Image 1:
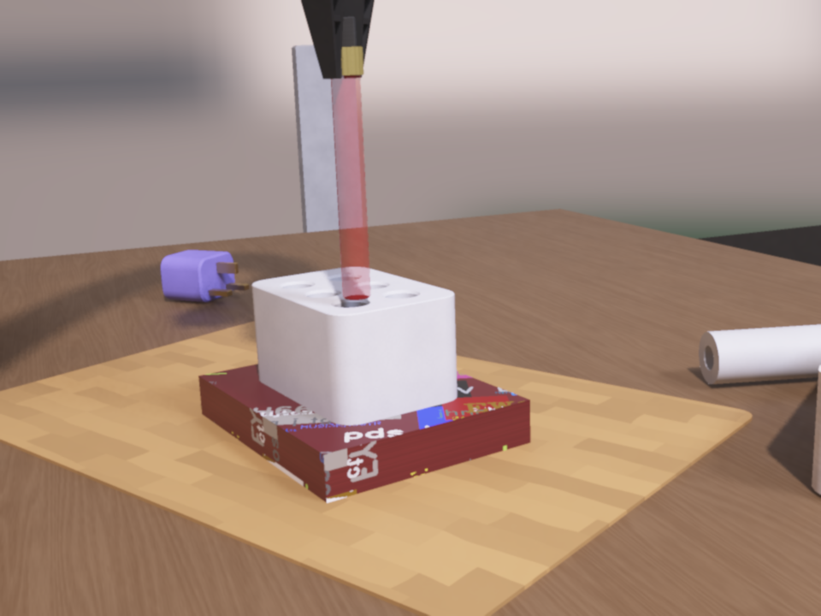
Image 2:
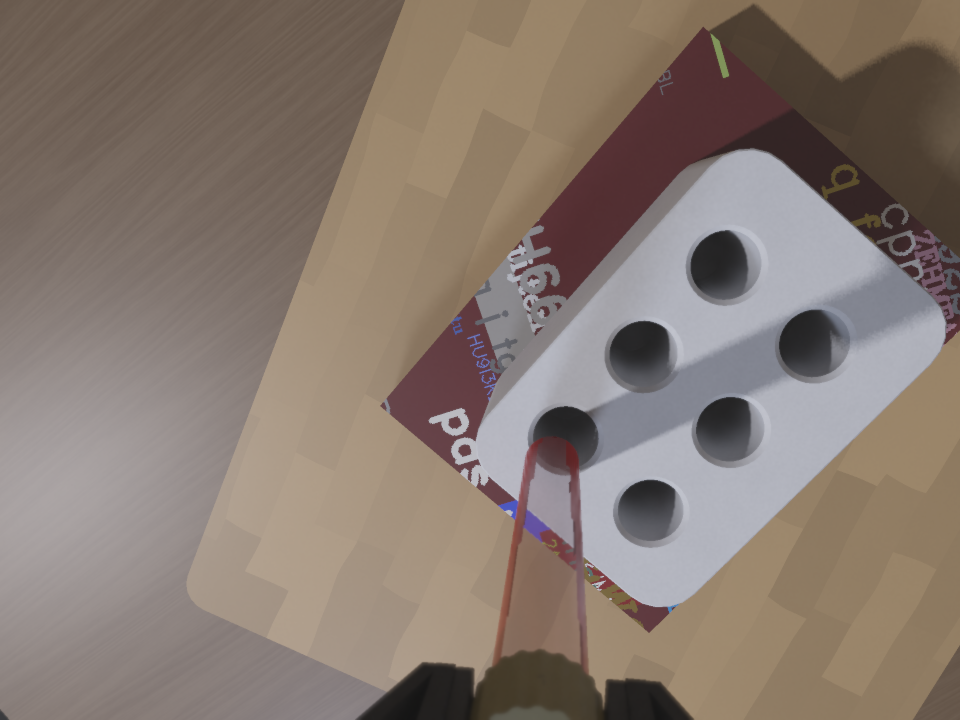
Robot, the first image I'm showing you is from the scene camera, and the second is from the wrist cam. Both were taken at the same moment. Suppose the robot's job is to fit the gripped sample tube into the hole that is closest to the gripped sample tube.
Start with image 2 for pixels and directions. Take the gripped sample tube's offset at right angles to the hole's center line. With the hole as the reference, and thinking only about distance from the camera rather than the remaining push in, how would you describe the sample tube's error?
Further from the camera than the target
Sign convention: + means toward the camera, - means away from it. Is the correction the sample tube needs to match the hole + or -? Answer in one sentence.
The correction is +.
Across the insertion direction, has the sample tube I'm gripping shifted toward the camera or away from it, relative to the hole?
It has shifted away from the camera.
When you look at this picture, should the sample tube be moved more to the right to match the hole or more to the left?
right
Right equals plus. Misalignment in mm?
-3 mm
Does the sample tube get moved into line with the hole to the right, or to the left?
right
